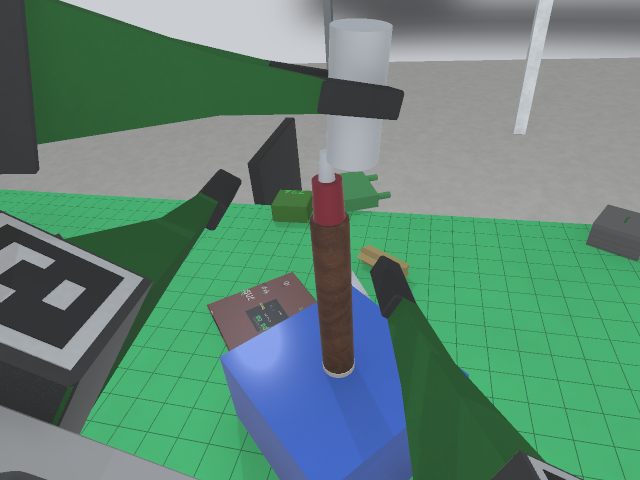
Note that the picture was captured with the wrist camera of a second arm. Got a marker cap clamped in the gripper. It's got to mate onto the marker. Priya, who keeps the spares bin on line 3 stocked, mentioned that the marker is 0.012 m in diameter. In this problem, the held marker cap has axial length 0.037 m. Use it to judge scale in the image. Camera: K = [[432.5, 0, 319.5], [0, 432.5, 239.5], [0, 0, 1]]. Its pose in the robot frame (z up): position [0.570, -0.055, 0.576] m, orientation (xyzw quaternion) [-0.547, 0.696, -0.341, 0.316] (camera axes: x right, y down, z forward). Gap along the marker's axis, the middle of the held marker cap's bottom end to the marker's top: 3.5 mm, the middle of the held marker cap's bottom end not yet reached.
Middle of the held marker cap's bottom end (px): (351, 159)
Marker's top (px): (325, 151)
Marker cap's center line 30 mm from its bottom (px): (359, 55)
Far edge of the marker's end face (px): (325, 149)
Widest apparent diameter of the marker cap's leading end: 52 px
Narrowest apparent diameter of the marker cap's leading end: 24 px
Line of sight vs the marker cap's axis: 63°
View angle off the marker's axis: 67°
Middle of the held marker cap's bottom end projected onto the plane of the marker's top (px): (352, 170)

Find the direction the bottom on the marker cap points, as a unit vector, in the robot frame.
[0.07, 0.07, -1.00]

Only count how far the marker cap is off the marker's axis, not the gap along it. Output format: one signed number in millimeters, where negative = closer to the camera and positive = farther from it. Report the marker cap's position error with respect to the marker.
-15.8

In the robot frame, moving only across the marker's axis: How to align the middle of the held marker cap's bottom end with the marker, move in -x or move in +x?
+x

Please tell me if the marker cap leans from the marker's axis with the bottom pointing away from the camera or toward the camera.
Away

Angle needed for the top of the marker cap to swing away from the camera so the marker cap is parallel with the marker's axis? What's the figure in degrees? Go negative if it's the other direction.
+3

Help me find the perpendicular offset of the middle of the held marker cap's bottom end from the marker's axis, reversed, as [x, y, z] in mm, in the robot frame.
[17.3, 4.8, 0.0]
